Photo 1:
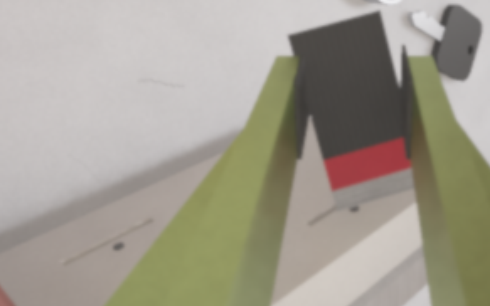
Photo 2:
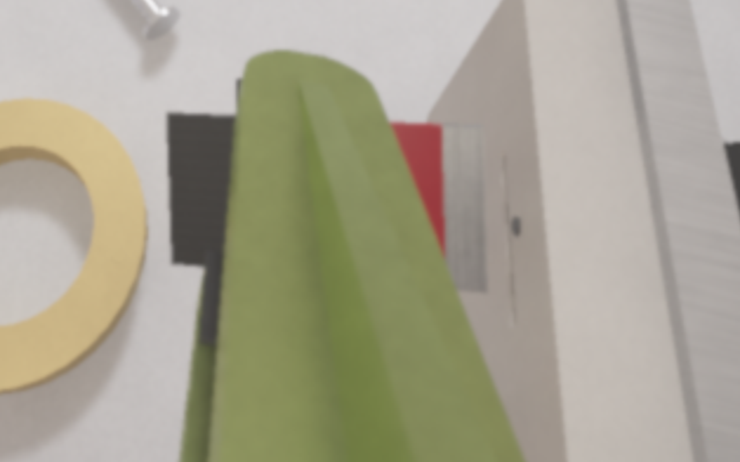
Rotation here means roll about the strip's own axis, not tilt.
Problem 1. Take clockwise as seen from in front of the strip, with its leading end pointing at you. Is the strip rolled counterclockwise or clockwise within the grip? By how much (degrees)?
Clockwise, 7.4°
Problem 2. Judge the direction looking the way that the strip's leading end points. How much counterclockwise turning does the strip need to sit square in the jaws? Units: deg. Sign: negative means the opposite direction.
-7.4
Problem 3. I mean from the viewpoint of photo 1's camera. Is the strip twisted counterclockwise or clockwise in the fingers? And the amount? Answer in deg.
Counterclockwise, 7.4°
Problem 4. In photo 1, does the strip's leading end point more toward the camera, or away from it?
Away
